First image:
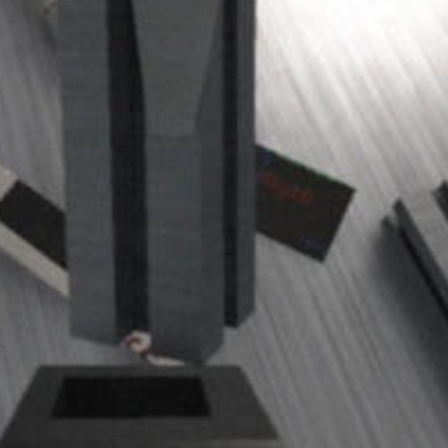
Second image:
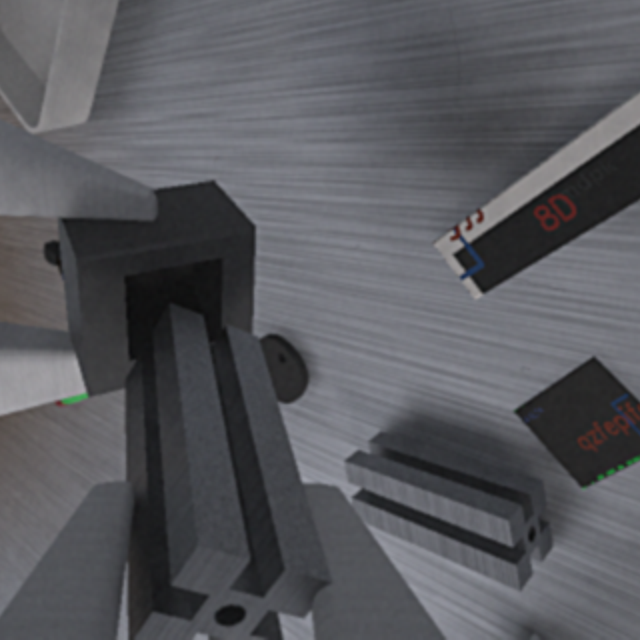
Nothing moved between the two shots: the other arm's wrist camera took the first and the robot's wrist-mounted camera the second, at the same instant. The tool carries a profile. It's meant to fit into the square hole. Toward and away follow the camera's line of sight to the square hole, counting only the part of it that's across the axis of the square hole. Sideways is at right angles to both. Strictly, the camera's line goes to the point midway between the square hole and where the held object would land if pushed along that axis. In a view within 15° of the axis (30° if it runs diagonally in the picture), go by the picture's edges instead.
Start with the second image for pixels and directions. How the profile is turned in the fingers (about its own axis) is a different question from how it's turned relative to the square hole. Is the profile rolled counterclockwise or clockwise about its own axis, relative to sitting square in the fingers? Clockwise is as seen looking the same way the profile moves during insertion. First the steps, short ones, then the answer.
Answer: Across its tip, its midline runs from (146, 342) to (234, 373)
Square in the fingers, that would run from (141, 362) to (240, 354)
So it's rolled about 28° clockwise
=> Clockwise
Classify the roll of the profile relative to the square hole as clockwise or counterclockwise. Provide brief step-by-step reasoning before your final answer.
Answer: Across its tip, its midline runs from (146, 342) to (234, 373)
Matched to the square hole, that would run from (141, 362) to (240, 354)
So it's rolled about 28° clockwise
=> Clockwise
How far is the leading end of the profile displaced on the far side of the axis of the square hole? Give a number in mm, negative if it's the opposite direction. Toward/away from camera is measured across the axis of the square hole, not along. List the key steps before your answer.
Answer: The second image: tip at (191, 358), square hole at (175, 309)
The first image: tip at (165, 323), square hole at (131, 395)
Let g be the gap along the axis, d the offset away from the second image's camera, and s the offset to the right in the second image
s ≈ -1.9 mm
In the second image it looks 10.0 mm out along the axis: 0.62 g + 0.78 d + 0.01 s = 10.0
In the first image it looks 9.8 mm out along the axis: 0.96 g + 0.1 d + 0.25 s = 9.8
Solving: g = 10.2 mm, d = 4.7 mm
=> 4.7
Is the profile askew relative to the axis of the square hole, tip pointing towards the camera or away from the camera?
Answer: Away
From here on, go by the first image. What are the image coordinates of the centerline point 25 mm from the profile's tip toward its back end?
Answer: (162, 153)
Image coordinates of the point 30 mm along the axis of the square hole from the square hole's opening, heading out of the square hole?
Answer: (129, 185)
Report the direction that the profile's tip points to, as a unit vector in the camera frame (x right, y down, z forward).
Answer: [0.03, 0.99, 0.16]
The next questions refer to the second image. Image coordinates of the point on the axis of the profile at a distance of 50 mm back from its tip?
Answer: (226, 593)
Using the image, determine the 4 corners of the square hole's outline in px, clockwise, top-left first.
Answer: (124, 275), (222, 257), (221, 340), (128, 361)
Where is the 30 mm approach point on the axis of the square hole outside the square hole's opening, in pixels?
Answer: (227, 404)
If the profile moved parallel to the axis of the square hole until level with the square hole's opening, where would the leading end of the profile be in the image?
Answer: (176, 329)
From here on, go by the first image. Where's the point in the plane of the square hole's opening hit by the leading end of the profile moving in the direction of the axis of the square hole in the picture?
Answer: (166, 394)
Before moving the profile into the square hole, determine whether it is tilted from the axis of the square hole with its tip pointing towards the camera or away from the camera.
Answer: Away
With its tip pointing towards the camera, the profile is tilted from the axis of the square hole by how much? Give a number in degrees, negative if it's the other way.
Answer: -13
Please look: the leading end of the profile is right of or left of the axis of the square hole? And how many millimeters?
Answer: Right, 5.1 mm
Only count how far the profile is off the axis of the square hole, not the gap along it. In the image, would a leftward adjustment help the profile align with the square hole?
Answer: Yes
